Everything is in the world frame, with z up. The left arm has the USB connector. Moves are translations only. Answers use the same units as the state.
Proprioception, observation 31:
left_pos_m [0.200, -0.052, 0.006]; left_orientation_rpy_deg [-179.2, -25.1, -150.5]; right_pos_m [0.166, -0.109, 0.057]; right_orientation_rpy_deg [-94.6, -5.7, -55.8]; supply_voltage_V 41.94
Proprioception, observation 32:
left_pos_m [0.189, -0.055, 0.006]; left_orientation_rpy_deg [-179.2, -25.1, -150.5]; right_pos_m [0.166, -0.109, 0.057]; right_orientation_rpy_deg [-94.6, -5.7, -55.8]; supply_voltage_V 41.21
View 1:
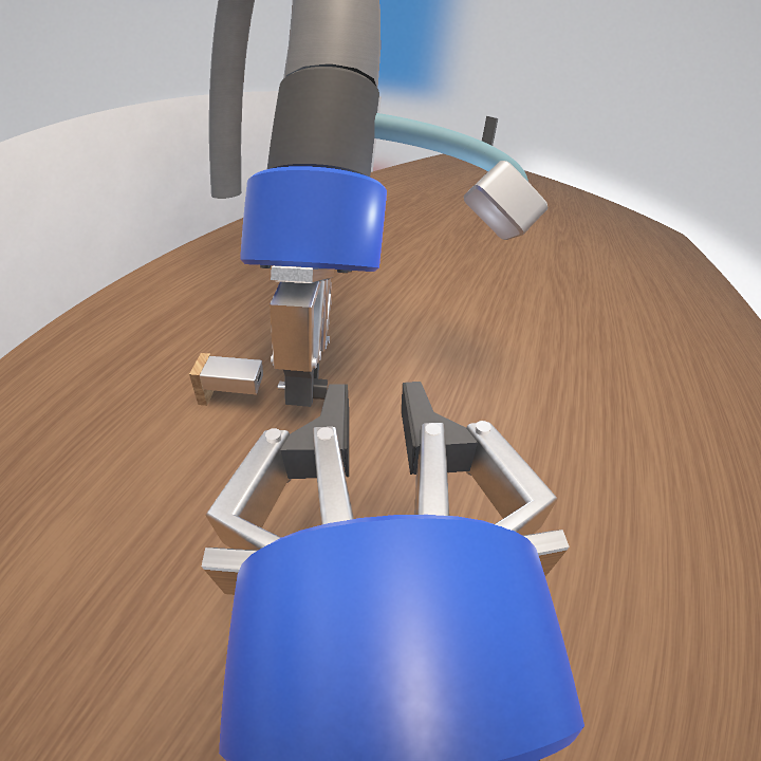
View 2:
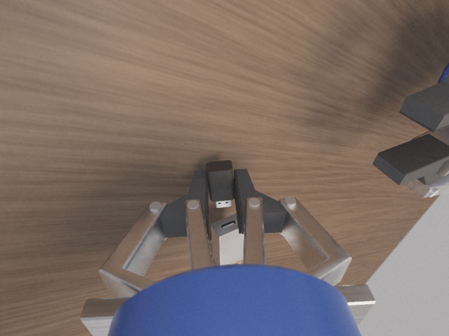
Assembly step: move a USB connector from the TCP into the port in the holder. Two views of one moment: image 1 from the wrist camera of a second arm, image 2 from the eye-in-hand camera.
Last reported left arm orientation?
[-179.2, -25.1, -150.5]
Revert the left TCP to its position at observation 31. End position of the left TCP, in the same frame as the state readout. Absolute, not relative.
[0.200, -0.052, 0.006]
